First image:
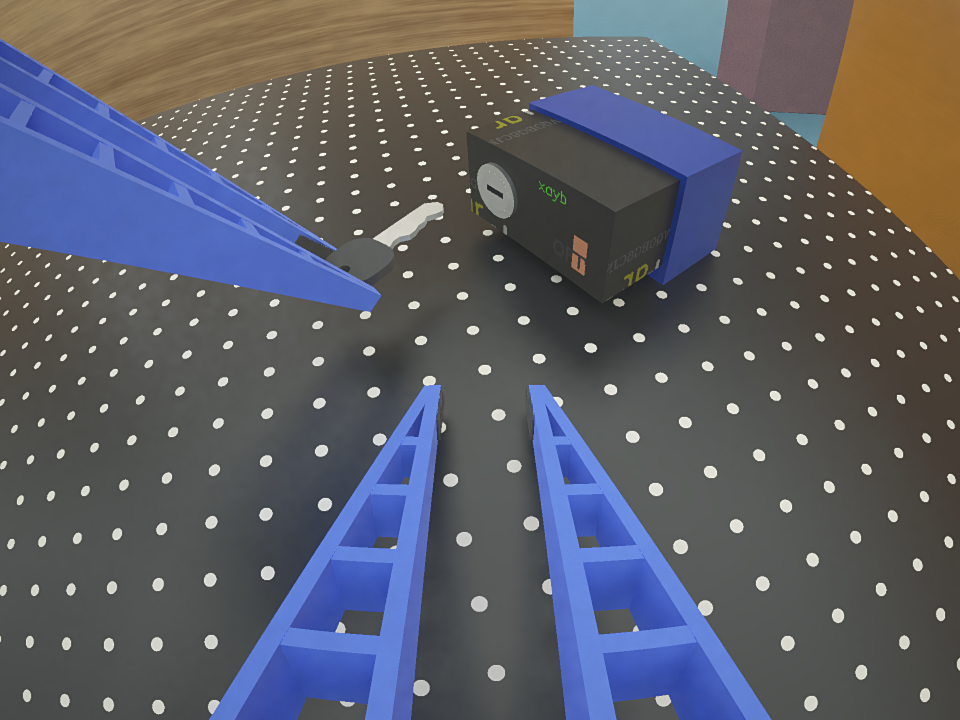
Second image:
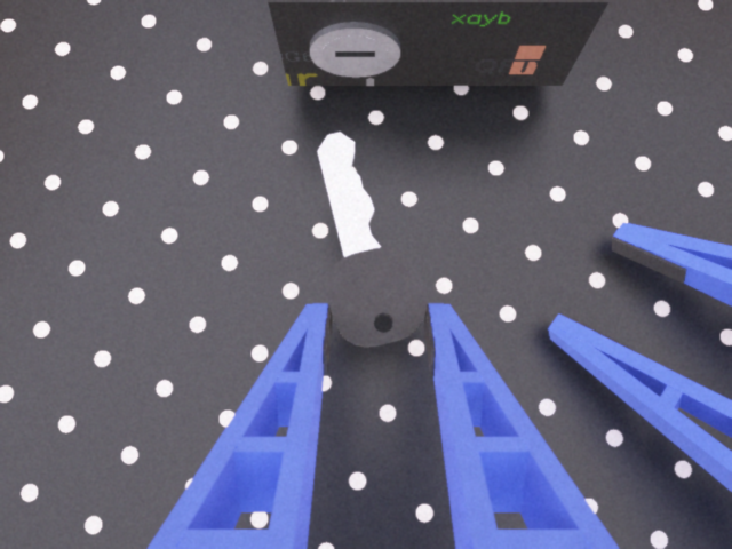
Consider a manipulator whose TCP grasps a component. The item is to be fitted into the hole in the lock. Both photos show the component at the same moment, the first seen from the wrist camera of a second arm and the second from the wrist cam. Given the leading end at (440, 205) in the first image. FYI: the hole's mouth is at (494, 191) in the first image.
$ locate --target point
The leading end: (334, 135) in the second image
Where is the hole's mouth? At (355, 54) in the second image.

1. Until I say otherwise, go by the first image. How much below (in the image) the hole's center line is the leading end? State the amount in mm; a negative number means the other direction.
-3.0
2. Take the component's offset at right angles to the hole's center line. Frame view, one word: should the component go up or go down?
down
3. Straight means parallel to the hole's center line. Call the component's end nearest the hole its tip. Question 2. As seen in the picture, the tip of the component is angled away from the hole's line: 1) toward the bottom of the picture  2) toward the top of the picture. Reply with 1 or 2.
2
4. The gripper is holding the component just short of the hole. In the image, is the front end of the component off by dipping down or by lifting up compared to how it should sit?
up
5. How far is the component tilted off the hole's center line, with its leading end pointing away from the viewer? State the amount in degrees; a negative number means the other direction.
12
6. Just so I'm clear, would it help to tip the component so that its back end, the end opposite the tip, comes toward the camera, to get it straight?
No
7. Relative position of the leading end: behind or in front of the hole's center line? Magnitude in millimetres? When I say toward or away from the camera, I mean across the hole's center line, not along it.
3.3 mm behind
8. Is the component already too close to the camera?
No
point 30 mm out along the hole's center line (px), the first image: (421, 223)
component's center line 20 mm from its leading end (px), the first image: (398, 234)
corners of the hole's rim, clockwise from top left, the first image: (486, 183), (503, 193), (503, 199), (487, 189)
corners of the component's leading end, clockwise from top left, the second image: (328, 135), (339, 132), (340, 136), (328, 138)
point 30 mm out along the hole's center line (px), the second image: (354, 180)
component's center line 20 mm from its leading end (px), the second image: (356, 221)
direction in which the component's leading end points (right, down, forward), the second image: [-0.25, -0.94, 0.21]
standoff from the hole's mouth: 19.8 mm
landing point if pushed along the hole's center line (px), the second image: (335, 53)
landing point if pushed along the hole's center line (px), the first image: (487, 185)
